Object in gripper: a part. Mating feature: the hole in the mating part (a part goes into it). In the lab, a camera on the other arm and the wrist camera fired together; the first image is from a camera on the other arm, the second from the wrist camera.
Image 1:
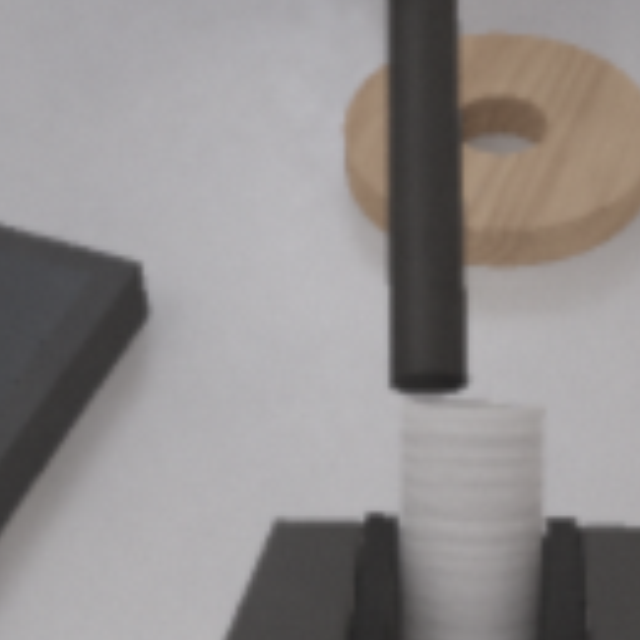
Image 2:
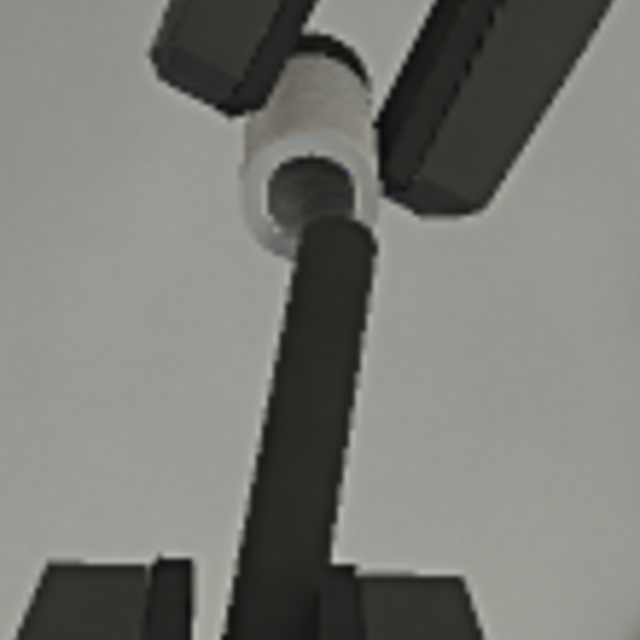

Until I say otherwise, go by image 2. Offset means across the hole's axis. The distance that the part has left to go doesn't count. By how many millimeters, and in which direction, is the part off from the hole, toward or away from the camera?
2.9 mm away from the camera

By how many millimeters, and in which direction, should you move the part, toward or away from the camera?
2.9 mm toward the camera

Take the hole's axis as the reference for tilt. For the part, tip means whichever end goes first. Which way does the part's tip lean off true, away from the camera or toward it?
Toward

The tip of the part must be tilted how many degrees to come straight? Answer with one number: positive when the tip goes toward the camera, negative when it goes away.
-19°

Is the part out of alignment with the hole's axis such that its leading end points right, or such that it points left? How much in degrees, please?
8 degrees right
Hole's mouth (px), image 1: (473, 403)
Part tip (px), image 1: (429, 384)
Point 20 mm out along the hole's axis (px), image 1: (480, 96)
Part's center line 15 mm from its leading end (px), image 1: (424, 177)
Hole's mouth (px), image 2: (310, 199)
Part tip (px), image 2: (338, 245)
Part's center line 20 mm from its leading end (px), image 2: (299, 467)
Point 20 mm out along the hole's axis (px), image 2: (312, 326)
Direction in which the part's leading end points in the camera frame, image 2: [0.13, -0.72, 0.68]
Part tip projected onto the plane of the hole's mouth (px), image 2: (337, 239)
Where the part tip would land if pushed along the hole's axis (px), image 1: (428, 400)

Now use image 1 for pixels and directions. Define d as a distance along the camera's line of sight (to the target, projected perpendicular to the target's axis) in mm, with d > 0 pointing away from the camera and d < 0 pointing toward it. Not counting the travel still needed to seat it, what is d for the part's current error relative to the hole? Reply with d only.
1.6
